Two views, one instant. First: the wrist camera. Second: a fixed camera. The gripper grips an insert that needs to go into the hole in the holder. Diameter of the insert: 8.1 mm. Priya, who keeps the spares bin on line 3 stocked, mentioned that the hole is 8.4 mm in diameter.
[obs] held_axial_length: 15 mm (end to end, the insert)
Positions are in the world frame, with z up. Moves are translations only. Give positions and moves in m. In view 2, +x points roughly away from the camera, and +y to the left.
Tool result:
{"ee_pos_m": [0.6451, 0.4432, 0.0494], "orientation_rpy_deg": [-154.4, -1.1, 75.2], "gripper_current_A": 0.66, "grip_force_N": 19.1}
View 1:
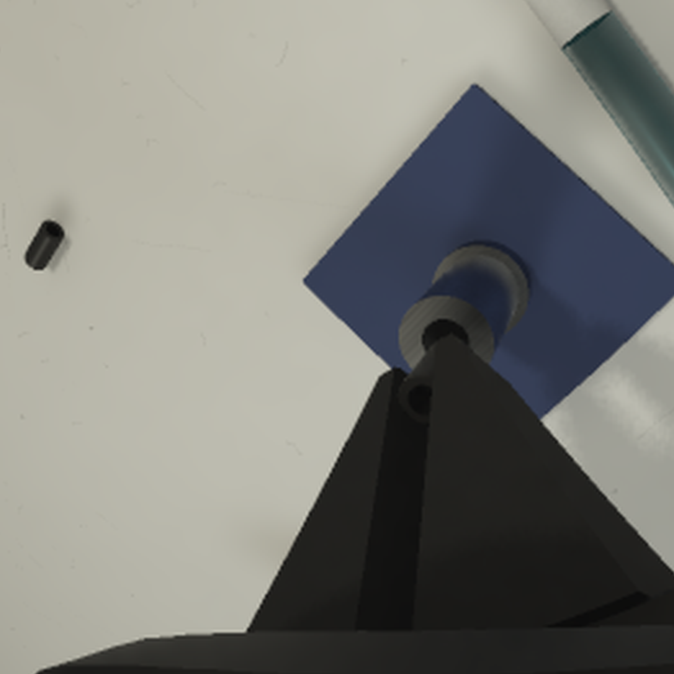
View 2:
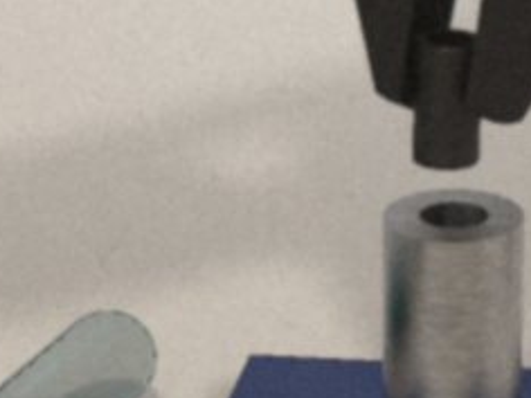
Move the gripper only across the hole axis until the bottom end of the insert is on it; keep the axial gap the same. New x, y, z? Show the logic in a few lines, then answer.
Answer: Now at [0.6451, 0.4432, 0.0494]
Move by [-0.0024, -0.0012, 0.0000]
x: 0.6451 - 0.0024 = 0.6427
y: 0.4432 - 0.0012 = 0.4420
z: 0.0494 + 0.0000 = 0.0494
Answer: [0.6427, 0.4420, 0.0494]
